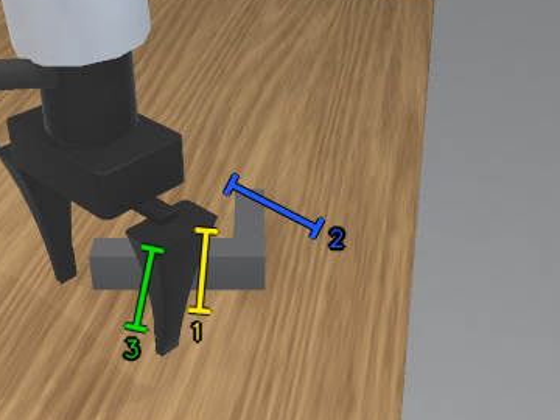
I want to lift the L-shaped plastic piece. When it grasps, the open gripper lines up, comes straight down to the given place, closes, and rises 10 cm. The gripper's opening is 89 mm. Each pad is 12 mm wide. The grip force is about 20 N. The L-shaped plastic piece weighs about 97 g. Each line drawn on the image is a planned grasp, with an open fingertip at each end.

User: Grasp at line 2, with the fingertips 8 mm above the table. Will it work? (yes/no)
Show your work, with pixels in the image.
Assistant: Open fingertips: [231, 184] and [316, 228]
Way in: clear.
Between the pads: nothing. They close 3 mm to the side of it.
Answer: no
